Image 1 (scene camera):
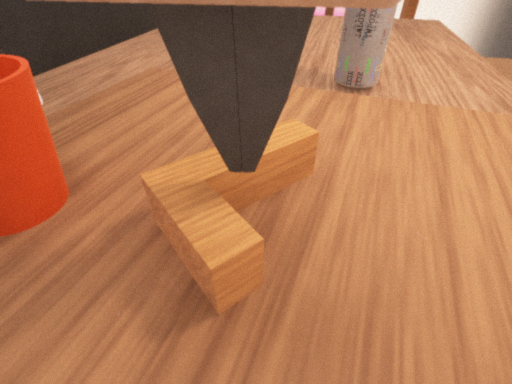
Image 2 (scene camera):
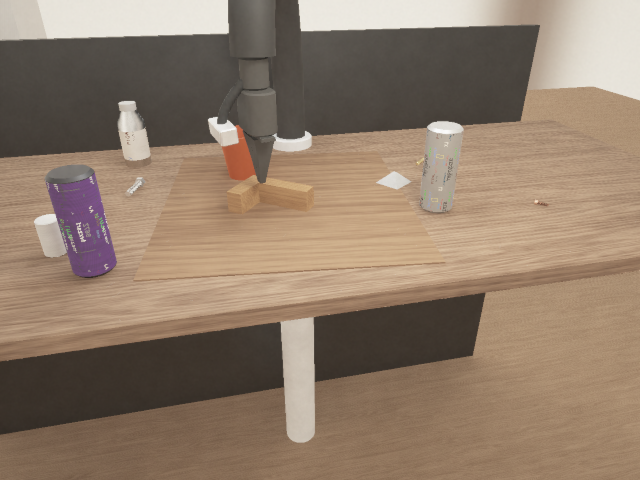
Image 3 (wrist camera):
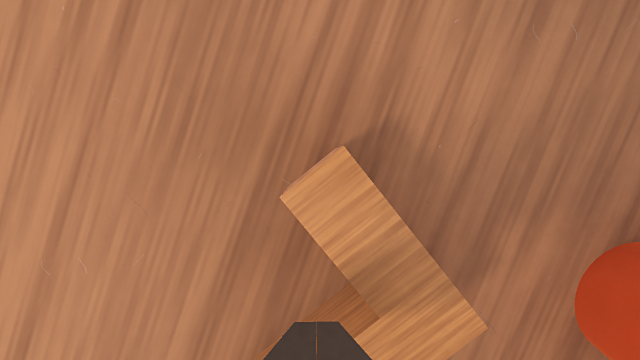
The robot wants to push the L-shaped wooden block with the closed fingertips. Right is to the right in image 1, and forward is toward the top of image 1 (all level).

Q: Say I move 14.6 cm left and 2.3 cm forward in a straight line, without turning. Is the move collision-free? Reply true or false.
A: false
